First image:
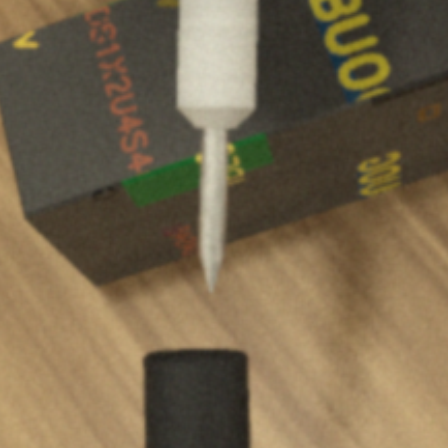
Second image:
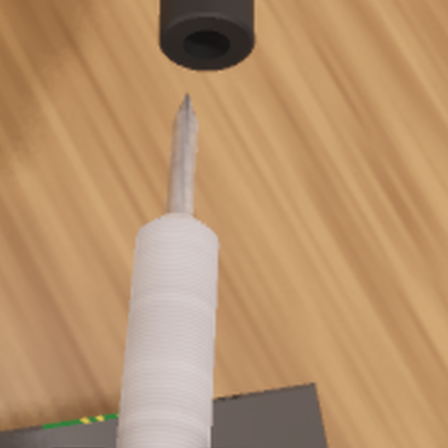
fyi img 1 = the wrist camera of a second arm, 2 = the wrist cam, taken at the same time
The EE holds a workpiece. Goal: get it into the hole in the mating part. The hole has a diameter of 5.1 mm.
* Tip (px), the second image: [187, 94]
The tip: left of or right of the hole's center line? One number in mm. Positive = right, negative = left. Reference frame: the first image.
1.7
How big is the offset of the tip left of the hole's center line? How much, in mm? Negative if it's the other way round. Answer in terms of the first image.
-1.7
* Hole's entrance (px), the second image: [206, 45]
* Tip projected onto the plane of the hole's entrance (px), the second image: [188, 50]
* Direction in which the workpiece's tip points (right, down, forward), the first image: [-0.03, 1.00, -0.04]
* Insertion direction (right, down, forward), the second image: [0.05, -0.75, 0.66]
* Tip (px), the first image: [211, 291]
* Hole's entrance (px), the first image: [195, 352]
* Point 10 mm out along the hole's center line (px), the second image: [206, 122]
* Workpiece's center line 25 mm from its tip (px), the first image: [217, 43]
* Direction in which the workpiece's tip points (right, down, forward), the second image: [0.10, -0.69, 0.72]
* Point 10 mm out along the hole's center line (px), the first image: [192, 250]
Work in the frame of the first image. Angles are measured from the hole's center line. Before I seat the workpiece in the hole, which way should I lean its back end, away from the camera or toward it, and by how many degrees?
Away from the camera, by 4 degrees.
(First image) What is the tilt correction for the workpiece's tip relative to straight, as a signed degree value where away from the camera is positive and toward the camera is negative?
-4°
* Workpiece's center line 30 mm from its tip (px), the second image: [169, 351]
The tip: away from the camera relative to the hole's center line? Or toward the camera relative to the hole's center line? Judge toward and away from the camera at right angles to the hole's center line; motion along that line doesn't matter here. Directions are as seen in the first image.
Away
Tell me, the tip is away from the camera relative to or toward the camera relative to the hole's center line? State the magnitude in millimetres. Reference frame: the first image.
Away, 1.4 mm
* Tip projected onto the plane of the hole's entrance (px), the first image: [212, 351]
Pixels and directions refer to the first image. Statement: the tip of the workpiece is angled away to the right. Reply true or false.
false
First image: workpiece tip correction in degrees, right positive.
3
